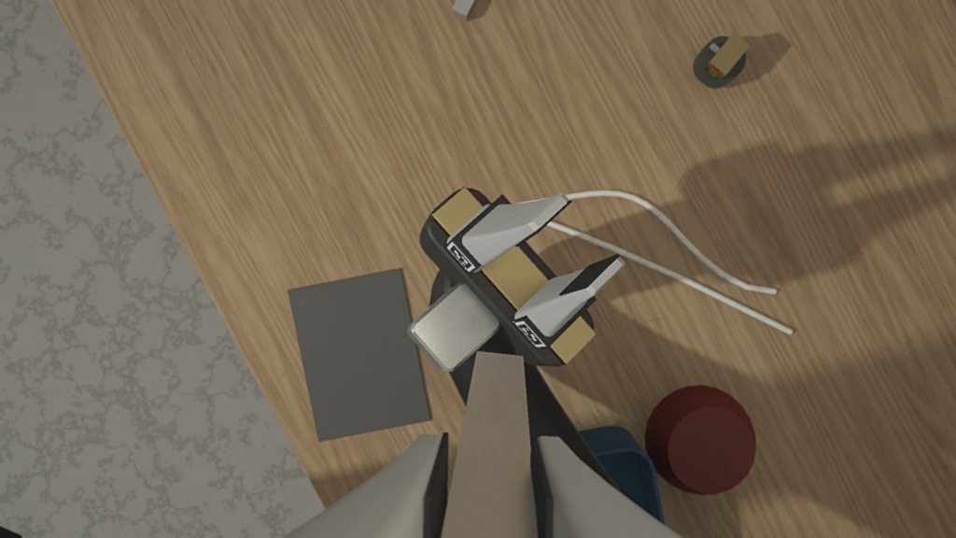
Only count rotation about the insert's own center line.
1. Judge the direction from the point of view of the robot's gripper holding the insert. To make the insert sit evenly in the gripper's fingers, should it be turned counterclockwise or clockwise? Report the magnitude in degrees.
5 deg counterclockwise
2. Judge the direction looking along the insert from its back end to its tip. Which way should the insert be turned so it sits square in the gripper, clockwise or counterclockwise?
Counterclockwise
